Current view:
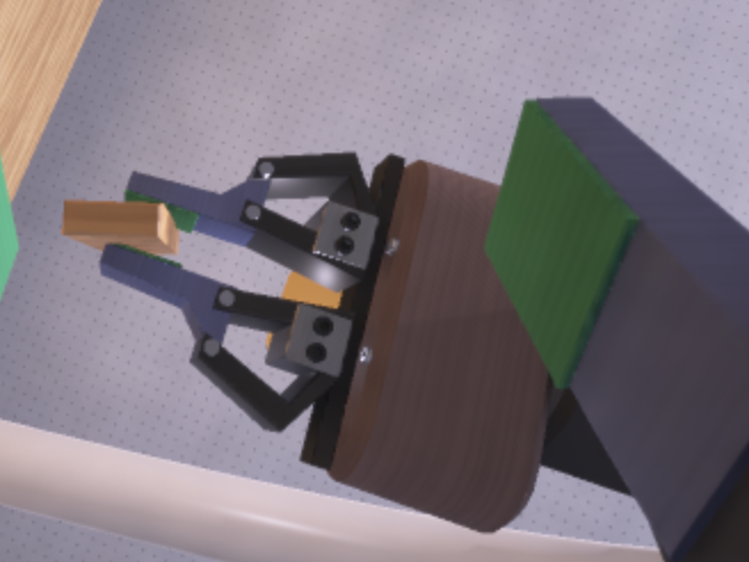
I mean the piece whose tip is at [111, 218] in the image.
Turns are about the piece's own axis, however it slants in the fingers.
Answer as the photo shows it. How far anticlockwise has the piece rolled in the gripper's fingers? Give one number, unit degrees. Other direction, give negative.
15
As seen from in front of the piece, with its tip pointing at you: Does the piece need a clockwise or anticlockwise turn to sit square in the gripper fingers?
clockwise
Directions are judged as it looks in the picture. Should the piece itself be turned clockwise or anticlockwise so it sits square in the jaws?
clockwise
